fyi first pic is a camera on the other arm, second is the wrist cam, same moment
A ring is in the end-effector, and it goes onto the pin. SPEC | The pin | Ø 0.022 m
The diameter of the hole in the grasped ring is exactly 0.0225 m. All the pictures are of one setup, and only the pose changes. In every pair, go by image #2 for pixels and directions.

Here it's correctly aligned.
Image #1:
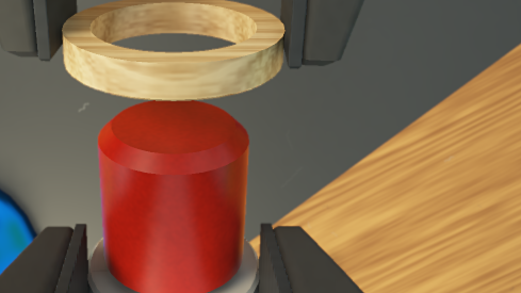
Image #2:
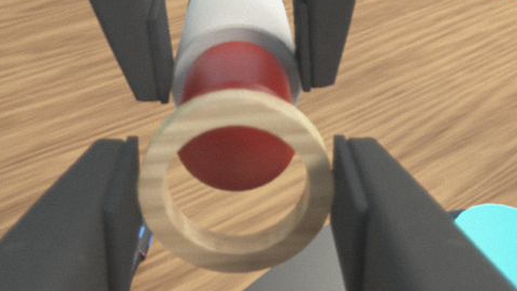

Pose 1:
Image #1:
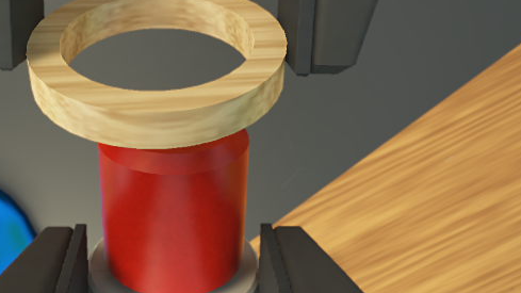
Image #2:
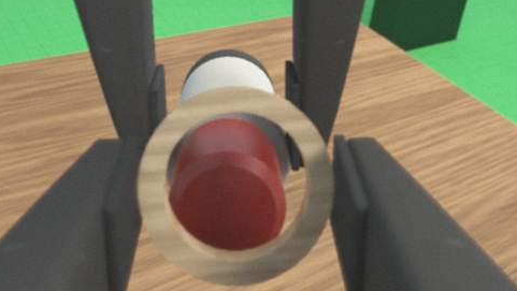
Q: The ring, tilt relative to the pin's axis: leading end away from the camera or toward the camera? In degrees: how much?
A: Away, 11°
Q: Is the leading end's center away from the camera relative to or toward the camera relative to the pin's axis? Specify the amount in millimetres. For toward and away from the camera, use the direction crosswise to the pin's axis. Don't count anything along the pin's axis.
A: Toward, 12 mm
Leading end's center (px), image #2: (235, 179)
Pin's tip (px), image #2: (226, 213)
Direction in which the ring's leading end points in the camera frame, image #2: [-0.04, 0.06, 1.00]
